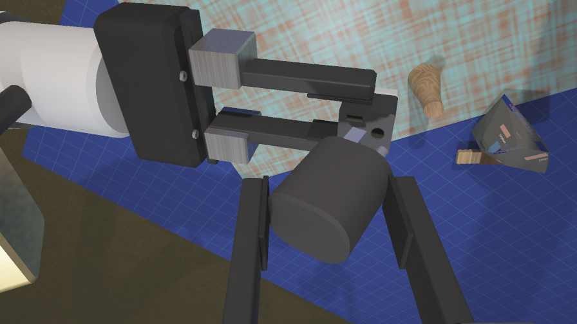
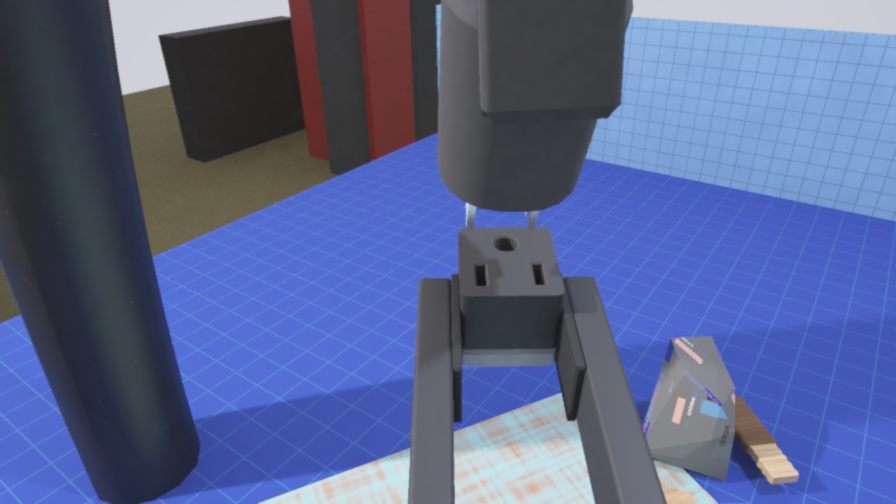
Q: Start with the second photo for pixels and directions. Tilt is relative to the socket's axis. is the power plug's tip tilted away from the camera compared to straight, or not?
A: yes
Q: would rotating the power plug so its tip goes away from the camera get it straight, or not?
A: no
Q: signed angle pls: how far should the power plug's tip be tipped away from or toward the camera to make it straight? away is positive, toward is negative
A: -17°
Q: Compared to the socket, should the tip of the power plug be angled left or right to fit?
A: Right.
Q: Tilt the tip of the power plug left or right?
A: Right
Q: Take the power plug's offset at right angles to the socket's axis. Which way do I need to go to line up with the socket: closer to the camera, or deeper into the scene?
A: Closer to the camera.
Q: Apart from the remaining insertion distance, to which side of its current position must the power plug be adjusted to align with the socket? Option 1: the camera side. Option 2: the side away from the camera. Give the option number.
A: 1
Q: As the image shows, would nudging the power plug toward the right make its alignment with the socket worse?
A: No
